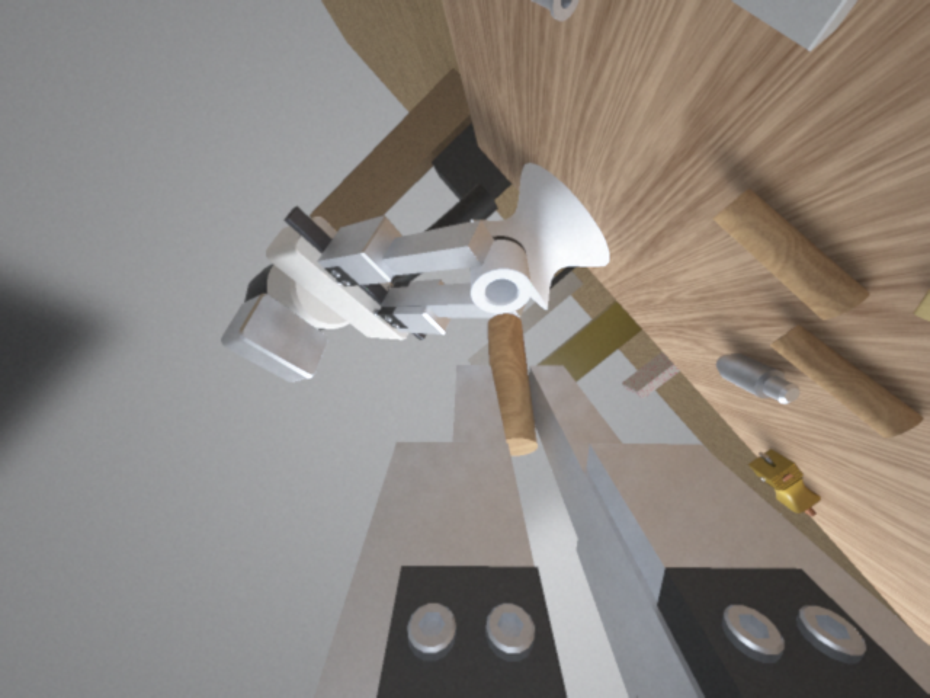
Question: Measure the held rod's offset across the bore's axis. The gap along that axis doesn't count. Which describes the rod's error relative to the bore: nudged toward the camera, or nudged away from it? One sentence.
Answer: It's nudged toward the camera.

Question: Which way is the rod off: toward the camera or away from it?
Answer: Toward the camera, 1.9 mm.
